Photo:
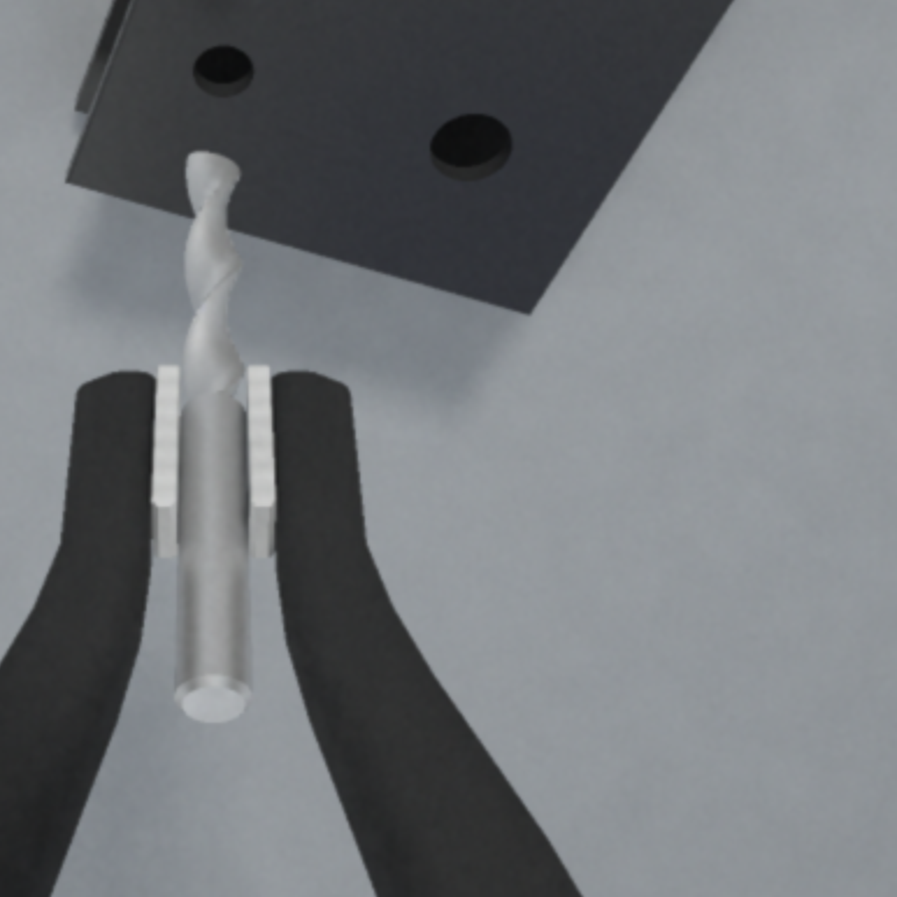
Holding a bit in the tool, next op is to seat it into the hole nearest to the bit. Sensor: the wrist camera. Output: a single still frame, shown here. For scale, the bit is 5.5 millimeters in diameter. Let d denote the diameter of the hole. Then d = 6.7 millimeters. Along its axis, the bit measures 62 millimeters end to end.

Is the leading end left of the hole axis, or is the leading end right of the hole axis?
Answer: Left

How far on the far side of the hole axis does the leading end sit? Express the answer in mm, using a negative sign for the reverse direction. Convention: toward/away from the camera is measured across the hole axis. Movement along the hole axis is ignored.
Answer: 0

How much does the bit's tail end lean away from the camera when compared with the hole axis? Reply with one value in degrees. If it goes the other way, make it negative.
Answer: 2
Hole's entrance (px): (223, 71)
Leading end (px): (213, 163)
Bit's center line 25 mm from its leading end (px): (213, 335)
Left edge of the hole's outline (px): (192, 71)
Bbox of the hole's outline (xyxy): [192, 45, 254, 97]
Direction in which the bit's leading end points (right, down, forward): [0.00, -0.62, 0.78]
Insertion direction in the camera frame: [0.00, -0.60, 0.80]
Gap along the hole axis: 17 mm
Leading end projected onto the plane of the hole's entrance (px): (213, 75)
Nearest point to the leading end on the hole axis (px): (224, 160)
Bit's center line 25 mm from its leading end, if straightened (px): (213, 329)
